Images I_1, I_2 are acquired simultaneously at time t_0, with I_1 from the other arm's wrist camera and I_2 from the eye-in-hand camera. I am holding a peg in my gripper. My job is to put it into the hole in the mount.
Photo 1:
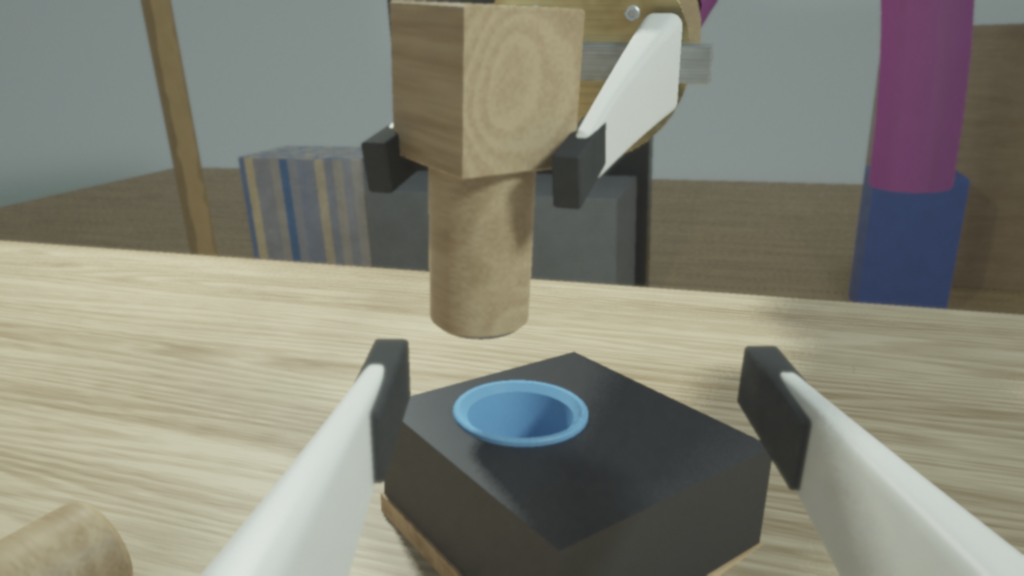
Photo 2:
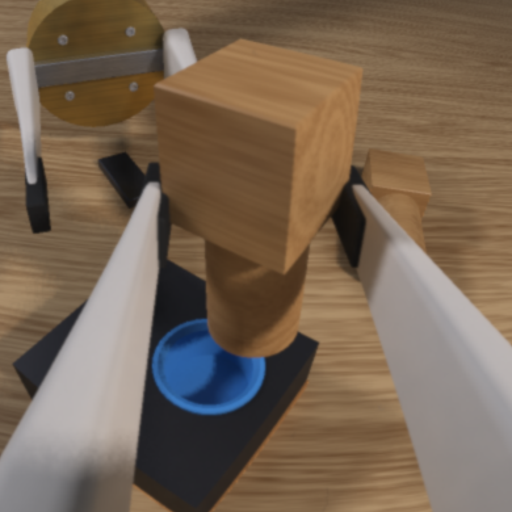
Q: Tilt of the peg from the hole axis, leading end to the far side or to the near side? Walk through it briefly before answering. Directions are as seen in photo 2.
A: Leading end at (253,325)
50 mm back along its center line: (259,182)
If it were straight, that would be at (270,194)
The difference has a component of 12.4 px to the far side
At about 2.99 px/mm, that's 12.4 / 2.99 = 4.1 mm
Its rear end leans asin(4.1 / 50) = 5° that way, so its leading end points to the near side
Answer: Near side
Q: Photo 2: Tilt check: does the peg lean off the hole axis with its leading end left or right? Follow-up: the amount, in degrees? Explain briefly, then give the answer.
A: Leading end at (253,325)
50 mm back along its center line: (259,182)
If it were straight, that would be at (270,194)
The difference has a component of 11.1 px left
At about 4.57 px/mm, that's 11.1 / 4.57 = 2.4 mm
Its rear end leans asin(2.4 / 50) = 3° that way, so its leading end points right
Answer: Right, 3 degrees
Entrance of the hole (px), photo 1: (520,407)
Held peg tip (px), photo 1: (479,320)
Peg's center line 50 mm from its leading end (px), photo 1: (483,125)
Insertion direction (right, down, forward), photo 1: [-0.03, 0.96, 0.29]
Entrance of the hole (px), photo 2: (208,363)
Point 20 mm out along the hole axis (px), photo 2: (210,329)
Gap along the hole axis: 22.5 mm
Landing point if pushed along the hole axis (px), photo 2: (247,364)
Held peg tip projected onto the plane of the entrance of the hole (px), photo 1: (478,400)
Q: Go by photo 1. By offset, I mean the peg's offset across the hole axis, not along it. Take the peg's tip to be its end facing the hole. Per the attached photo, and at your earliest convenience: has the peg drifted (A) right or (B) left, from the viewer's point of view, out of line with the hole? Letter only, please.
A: B
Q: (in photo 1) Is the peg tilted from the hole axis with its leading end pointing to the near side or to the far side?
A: Far side
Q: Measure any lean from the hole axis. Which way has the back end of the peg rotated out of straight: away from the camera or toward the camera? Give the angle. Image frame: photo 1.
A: Toward the camera, 5°
